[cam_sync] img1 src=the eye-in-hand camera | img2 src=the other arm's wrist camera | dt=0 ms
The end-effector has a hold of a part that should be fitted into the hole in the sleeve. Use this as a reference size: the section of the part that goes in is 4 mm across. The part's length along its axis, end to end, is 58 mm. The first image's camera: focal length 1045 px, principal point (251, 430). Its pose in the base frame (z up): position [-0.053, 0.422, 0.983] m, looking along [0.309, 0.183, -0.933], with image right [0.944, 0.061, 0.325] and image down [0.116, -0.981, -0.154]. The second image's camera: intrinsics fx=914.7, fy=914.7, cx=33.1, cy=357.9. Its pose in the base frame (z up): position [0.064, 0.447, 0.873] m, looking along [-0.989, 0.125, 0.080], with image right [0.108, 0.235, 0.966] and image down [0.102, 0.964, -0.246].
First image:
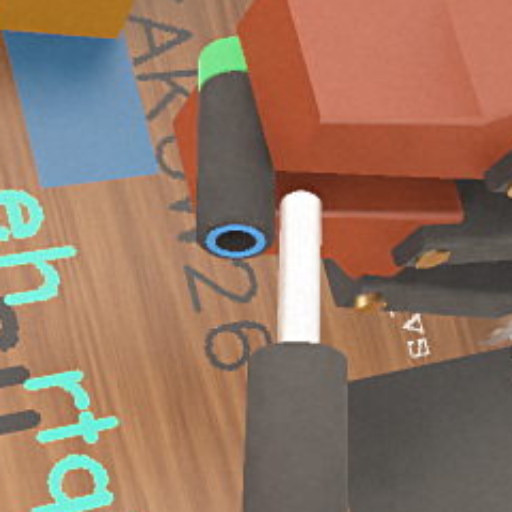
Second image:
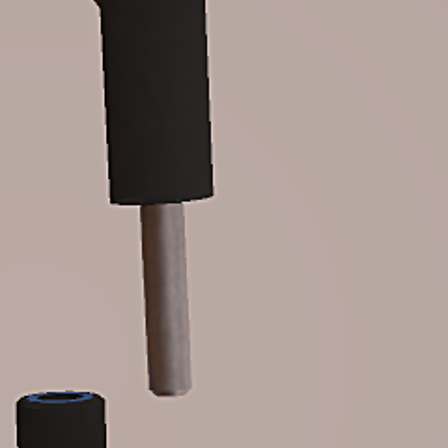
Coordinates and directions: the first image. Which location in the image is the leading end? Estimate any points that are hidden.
(300, 199)
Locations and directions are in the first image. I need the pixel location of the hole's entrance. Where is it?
(235, 241)
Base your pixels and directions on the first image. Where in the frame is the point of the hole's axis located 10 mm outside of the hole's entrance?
(235, 324)
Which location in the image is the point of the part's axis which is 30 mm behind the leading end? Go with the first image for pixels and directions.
(295, 485)
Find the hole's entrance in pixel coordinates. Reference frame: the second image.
(60, 397)
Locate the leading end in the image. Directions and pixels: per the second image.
(170, 394)
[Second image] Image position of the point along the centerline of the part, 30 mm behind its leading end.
(155, 65)
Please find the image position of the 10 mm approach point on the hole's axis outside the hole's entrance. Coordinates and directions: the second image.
(56, 292)
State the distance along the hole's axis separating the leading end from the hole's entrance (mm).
0.2 mm
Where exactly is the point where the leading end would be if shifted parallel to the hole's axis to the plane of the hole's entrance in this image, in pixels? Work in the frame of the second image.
(170, 397)
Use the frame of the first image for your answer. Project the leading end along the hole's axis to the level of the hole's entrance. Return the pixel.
(300, 197)
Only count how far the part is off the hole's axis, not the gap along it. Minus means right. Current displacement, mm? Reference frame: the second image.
-10.4 mm
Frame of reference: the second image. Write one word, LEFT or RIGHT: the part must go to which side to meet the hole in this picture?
LEFT
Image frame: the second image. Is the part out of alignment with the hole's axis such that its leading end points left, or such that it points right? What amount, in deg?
right, 1 deg
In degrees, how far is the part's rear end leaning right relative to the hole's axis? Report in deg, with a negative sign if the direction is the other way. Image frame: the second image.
-1
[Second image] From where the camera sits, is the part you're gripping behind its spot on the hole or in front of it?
In front
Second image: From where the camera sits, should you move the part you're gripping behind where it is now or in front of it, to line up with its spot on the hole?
Behind
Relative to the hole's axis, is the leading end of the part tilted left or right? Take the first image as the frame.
right
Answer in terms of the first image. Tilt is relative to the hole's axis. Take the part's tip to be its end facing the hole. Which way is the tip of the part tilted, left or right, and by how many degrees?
Right, 2 degrees
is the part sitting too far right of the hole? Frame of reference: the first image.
yes
